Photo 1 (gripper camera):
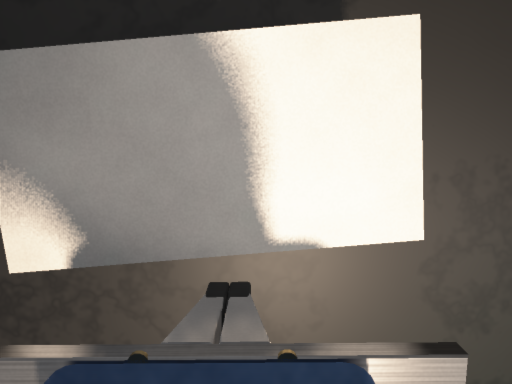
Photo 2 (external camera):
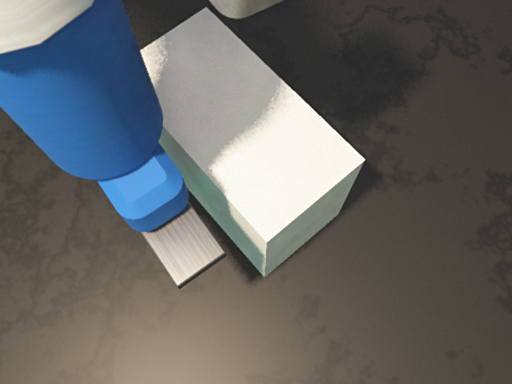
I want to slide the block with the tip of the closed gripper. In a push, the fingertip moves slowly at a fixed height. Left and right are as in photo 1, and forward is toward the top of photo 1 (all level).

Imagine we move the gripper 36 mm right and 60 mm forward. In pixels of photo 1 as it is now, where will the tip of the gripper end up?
(330, 140)

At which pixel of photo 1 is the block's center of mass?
(219, 147)

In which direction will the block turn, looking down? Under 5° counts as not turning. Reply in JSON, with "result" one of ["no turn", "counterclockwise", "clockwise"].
{"result": "counterclockwise"}

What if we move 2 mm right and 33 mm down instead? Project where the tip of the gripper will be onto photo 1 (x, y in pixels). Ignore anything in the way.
(238, 269)

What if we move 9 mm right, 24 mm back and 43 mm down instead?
(255, 307)

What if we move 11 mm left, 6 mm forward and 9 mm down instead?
(204, 276)

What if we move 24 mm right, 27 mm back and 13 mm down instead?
(288, 346)

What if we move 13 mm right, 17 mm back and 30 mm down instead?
(261, 305)

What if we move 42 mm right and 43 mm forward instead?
(345, 187)

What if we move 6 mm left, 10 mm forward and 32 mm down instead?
(222, 249)

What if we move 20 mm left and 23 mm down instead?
(188, 277)
